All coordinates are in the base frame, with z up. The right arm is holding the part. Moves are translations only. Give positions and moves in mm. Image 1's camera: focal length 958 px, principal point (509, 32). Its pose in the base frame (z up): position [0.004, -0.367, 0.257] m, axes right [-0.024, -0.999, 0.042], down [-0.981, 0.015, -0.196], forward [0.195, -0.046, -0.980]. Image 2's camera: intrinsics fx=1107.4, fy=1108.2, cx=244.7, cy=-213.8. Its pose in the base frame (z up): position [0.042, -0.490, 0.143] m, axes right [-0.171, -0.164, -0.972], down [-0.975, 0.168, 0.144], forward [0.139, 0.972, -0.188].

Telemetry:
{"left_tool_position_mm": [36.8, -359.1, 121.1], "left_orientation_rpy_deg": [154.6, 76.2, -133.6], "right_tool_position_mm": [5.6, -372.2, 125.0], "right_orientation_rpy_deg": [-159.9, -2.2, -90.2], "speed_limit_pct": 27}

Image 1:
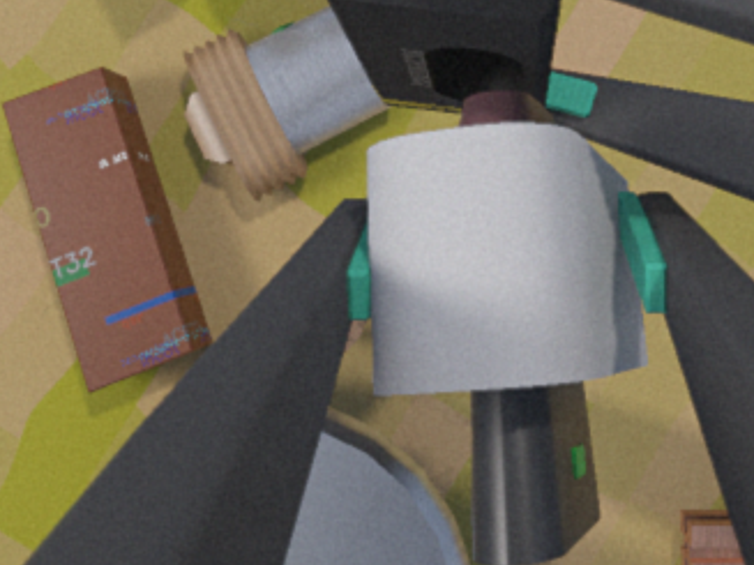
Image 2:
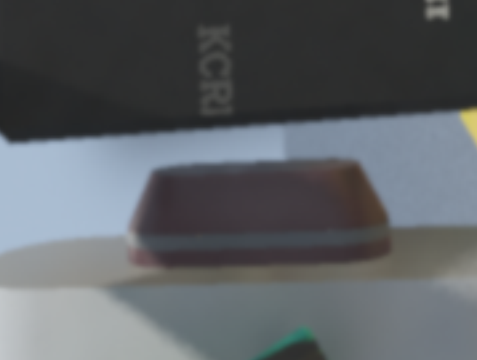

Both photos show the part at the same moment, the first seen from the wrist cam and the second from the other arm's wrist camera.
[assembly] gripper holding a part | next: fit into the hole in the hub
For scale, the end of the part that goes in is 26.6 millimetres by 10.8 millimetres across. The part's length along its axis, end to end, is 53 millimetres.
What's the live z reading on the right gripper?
125.0
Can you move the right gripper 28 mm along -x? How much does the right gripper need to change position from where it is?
[-28.0, 0.0, 0.0]
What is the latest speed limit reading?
27%
